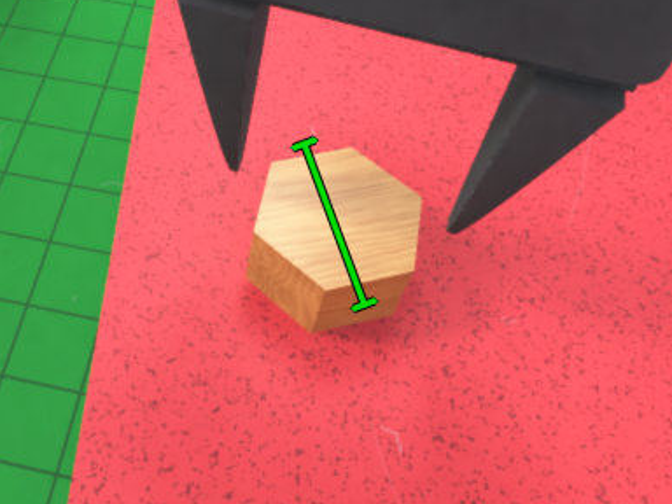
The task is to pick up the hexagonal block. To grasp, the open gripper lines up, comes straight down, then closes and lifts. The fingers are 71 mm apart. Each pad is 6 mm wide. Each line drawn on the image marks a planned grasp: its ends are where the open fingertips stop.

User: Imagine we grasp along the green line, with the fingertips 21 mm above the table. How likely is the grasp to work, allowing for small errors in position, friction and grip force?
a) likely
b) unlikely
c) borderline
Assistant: a
